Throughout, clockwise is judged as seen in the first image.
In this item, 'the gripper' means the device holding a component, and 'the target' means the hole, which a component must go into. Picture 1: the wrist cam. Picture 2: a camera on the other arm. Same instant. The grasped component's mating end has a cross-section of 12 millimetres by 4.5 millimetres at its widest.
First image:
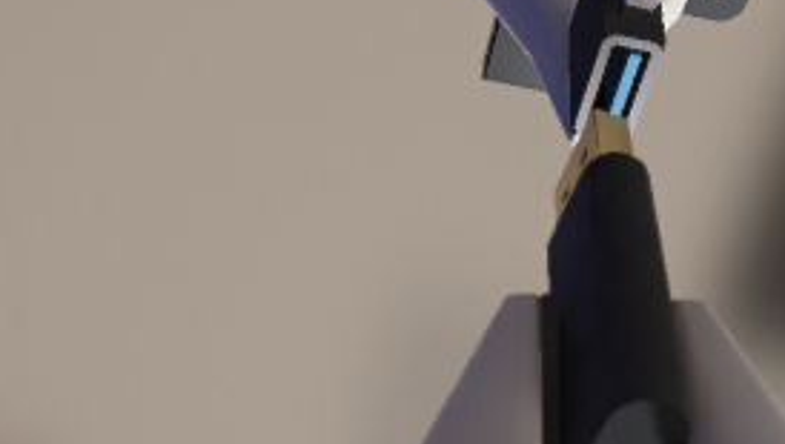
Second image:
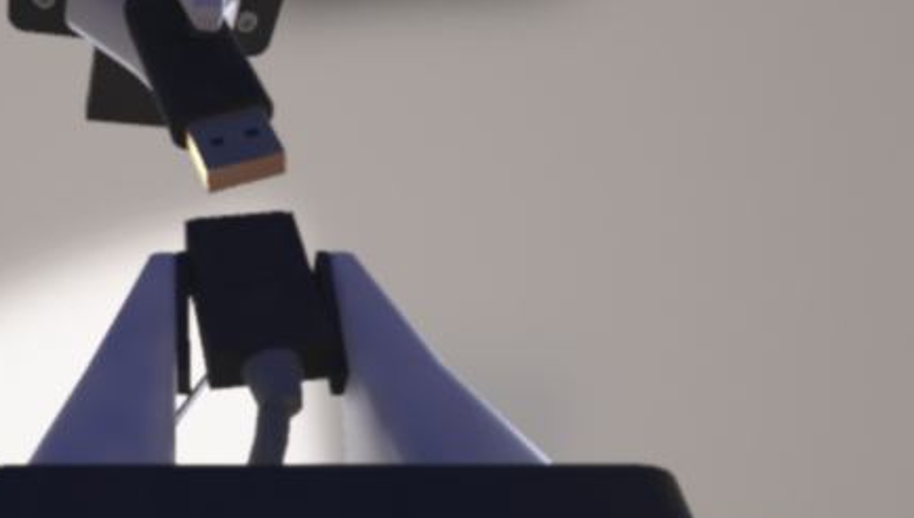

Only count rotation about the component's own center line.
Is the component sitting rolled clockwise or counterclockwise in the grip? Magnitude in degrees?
Clockwise, 19°
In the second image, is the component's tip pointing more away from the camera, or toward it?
Toward
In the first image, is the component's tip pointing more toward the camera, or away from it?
Away
